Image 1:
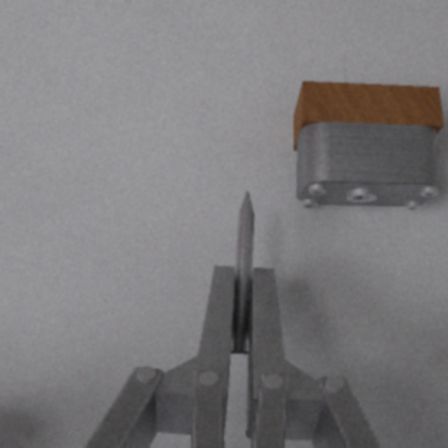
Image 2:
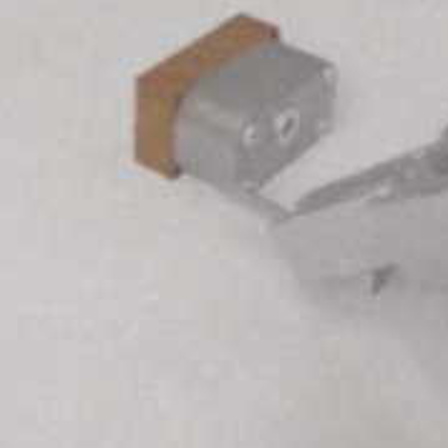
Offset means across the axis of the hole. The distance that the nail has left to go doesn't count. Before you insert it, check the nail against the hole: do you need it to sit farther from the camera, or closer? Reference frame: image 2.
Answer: Farther

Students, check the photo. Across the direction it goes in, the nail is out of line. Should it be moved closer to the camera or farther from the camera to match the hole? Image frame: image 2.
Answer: Farther

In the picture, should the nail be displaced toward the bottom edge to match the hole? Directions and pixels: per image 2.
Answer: No

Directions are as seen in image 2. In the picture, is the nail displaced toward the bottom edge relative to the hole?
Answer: Yes

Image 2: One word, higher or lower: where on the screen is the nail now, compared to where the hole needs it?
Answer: lower
